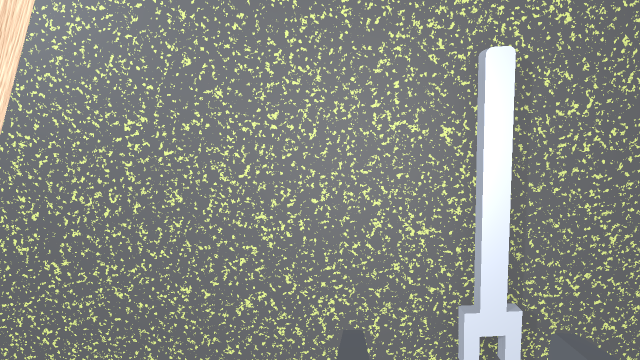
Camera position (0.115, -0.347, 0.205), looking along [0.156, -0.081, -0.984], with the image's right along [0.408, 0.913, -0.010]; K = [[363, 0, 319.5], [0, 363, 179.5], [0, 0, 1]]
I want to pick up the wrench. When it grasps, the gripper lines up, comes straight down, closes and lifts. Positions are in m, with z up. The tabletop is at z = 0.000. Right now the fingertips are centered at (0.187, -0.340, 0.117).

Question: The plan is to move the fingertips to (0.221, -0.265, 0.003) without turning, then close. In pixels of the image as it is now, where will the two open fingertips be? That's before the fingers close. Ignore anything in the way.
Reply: (486, 225) and (573, 226)

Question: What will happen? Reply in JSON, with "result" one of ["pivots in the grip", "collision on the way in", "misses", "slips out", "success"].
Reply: {"result": "collision on the way in"}

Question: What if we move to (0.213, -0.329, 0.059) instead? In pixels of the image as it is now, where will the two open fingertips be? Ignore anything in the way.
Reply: (396, 304) and (511, 306)
